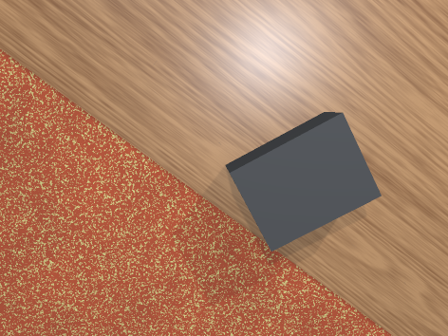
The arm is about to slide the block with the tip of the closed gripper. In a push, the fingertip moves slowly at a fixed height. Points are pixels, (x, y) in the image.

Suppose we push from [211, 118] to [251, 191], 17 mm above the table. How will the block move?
It slides, and turns counterclockwise by about 30° (seen from above).
